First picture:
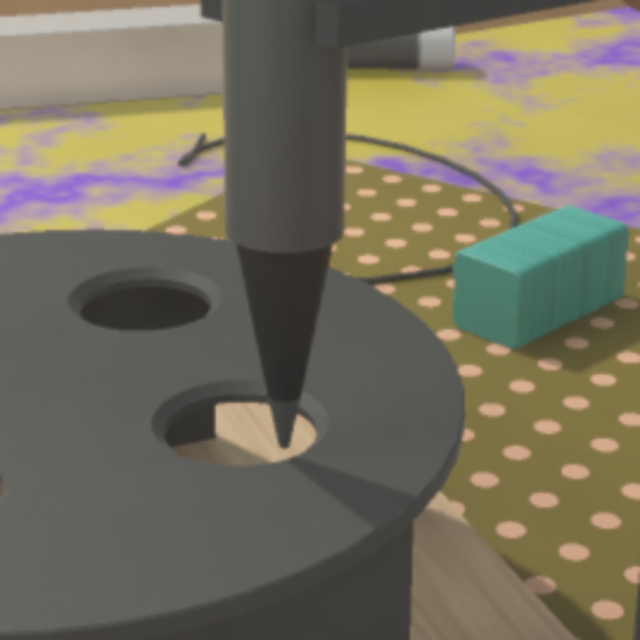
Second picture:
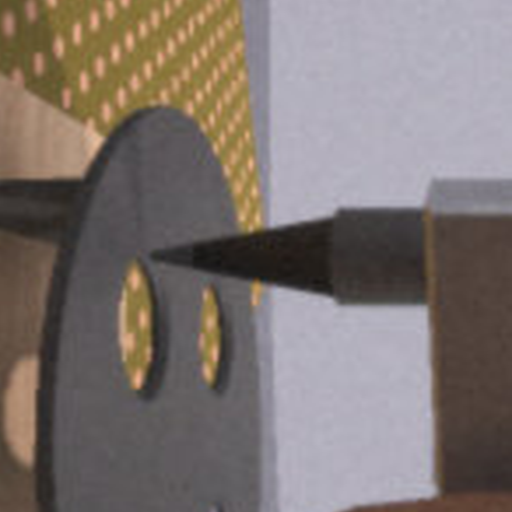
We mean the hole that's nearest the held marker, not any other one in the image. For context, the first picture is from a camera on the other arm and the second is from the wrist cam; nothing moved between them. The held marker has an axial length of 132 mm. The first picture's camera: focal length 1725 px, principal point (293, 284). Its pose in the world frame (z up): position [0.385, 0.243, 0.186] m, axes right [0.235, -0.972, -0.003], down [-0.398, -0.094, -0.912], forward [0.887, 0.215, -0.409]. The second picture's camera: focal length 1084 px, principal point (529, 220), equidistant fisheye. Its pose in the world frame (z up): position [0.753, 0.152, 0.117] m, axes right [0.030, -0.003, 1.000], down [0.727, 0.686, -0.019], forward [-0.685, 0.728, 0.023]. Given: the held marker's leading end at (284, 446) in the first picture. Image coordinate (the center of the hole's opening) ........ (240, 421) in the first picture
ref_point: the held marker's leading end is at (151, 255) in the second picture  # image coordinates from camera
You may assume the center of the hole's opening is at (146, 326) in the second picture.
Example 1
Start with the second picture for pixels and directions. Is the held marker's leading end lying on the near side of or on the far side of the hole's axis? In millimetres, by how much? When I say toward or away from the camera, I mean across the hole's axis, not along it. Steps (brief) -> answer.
The second picture: leading end at (151, 255), hole at (146, 326)
The first picture: leading end at (284, 446), hole at (240, 421)
Let g be the gap along the axis, d the offset away from the second picture's camera, and s the offset downward in the second picture
s ≈ -13.5 mm
In the second picture it looks 0.9 mm out along the axis: 0.95 g + 0.33 d + 0.01 s = 0.9
In the first picture it looks 7.0 mm across the axis (right is positive): -0.91 d - 0.41 s = 7.0
Solving: g = 1.6 mm, d = -1.6 mm
Answer: near side, 1.6 mm
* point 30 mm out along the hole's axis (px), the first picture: (237, 255)
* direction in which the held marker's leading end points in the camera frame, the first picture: [0.00, 0.92, 0.39]
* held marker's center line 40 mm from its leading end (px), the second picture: (355, 256)
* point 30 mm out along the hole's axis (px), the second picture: (297, 325)
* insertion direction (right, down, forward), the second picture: [-1.00, 0.02, -0.02]
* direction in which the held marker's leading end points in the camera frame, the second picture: [-1.00, 0.00, 0.00]
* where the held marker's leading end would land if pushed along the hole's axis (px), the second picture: (143, 255)
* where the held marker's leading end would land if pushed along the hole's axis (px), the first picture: (284, 455)
